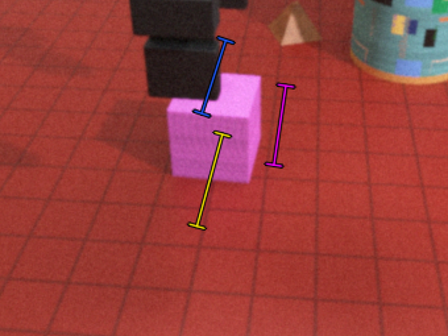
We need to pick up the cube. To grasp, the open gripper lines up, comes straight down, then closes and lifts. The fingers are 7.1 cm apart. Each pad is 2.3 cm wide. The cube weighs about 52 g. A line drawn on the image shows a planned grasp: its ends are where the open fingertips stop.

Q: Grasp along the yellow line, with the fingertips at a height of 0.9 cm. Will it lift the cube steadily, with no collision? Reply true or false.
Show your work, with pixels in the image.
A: Open fingertips: [196, 226] and [222, 134]
Way in: a finger hits the cube at [245, 87].
Answer: false
